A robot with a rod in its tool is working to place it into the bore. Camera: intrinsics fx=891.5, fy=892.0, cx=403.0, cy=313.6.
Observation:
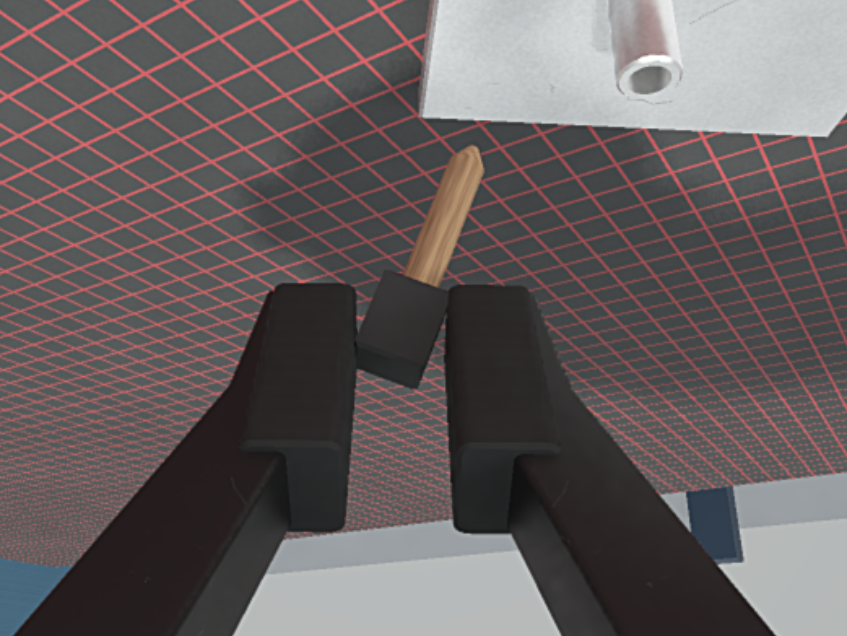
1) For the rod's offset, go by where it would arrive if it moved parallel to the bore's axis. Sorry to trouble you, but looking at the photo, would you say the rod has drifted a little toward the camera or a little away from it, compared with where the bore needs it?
away
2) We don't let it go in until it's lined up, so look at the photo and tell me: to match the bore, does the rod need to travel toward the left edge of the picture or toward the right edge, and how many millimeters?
Toward the right edge, 25.1 mm
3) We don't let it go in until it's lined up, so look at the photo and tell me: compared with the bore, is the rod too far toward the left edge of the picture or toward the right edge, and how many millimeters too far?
Toward the left edge, 25.1 mm
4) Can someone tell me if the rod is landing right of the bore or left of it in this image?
It's landing left of it.
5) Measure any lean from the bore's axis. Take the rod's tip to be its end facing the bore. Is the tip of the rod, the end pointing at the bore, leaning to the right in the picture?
Yes
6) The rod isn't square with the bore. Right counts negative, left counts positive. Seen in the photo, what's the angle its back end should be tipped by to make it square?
-19°
